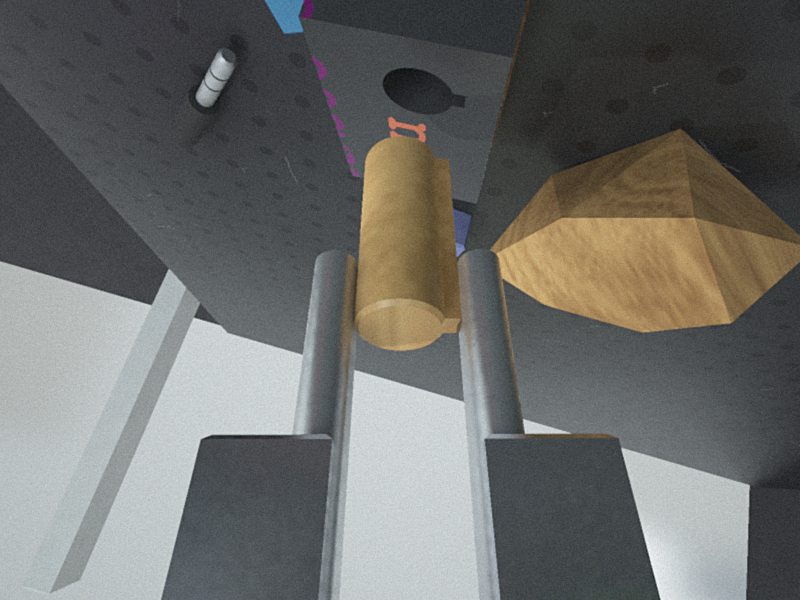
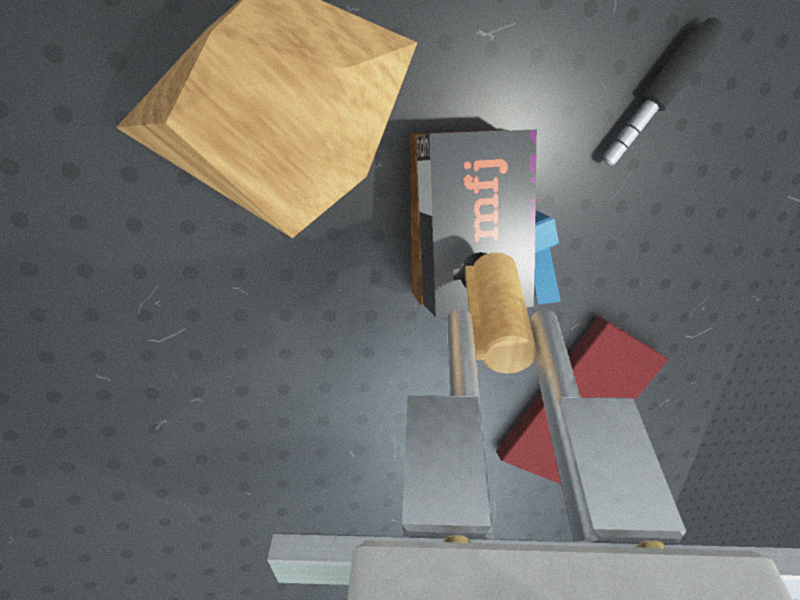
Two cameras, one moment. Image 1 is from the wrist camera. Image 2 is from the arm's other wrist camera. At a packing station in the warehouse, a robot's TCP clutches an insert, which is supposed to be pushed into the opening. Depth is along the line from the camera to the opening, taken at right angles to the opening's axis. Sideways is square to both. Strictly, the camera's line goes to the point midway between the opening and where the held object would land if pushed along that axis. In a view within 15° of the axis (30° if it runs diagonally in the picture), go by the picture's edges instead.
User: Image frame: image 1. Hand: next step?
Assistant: Swing the insert's rear end 10° left and 27° farther from the camera, pivoting on its tip. Move the insert 0.7 mm left and 4.1 mm closer to the camera. Then push it straight in.
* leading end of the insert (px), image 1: [401, 164]
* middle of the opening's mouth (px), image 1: [417, 92]
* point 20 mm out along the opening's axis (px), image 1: [393, 176]
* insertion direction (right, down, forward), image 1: [0.26, -0.95, 0.18]
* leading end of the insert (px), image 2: [494, 269]
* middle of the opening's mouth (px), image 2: [479, 272]
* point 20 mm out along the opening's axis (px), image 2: [499, 283]
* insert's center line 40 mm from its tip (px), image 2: [508, 350]
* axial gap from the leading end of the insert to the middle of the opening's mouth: 14.9 mm
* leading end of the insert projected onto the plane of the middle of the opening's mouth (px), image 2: [479, 261]
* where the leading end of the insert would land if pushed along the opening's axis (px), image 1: [418, 104]
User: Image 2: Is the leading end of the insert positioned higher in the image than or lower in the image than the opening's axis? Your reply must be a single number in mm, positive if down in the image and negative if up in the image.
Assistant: -3.6
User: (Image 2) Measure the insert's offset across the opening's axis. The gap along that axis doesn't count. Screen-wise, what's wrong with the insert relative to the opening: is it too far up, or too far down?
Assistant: It's too far up on the screen.
